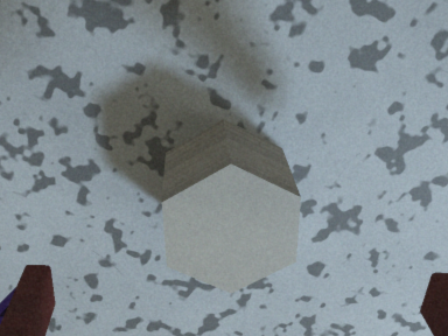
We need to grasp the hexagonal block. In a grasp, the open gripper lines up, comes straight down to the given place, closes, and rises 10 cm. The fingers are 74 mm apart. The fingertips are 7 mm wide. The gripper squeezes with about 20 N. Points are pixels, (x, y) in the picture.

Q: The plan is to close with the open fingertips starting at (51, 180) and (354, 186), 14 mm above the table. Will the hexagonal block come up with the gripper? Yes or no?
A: Yes
